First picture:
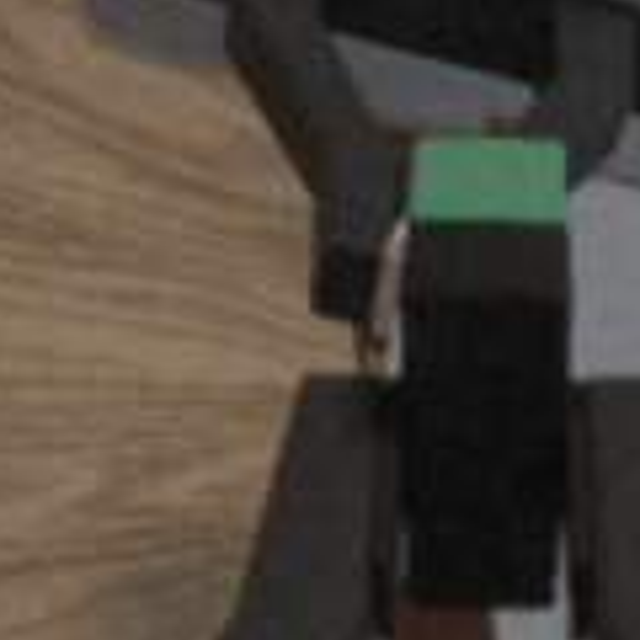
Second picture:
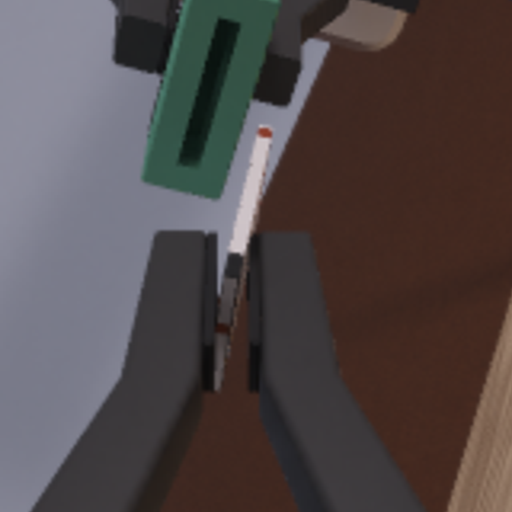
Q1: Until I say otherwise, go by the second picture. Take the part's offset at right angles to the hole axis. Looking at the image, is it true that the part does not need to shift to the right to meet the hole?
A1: Yes

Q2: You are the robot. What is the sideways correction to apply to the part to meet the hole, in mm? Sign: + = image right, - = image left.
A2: -7.3 mm

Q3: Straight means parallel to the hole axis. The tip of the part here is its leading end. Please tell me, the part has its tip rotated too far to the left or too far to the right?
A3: Too far to the right.

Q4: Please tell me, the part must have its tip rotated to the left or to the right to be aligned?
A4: To the left.

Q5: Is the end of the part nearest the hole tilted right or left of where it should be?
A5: right

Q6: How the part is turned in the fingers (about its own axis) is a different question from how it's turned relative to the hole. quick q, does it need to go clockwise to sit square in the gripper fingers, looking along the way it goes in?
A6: no

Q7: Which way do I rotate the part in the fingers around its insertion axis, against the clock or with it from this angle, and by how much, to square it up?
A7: Against the clock, 6°

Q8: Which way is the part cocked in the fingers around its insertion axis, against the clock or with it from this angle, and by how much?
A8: With the clock, 6°

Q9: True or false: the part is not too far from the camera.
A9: False

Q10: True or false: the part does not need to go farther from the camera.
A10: True

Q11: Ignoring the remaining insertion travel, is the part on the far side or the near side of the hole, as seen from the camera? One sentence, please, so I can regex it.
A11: It is on the far side.

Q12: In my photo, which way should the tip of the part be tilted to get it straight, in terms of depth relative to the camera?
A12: Away from the camera

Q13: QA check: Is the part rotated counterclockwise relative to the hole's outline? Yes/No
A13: Yes

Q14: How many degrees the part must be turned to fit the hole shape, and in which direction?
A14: 9° clockwise

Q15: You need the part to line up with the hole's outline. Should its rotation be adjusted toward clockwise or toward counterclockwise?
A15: It should be adjusted toward clockwise.
